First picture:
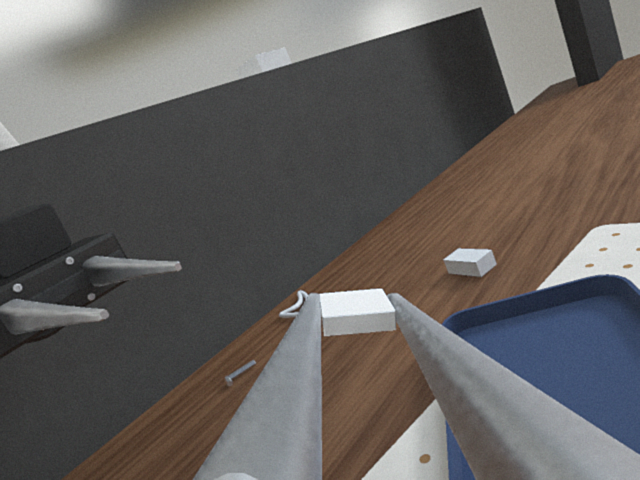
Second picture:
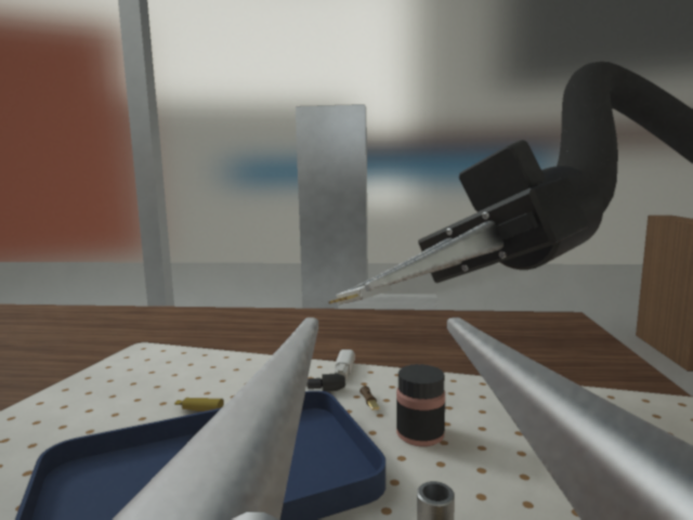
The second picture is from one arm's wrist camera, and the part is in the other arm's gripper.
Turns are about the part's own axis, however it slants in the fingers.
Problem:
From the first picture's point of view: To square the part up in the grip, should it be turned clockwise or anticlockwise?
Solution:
clockwise

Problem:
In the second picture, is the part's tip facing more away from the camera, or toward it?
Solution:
toward
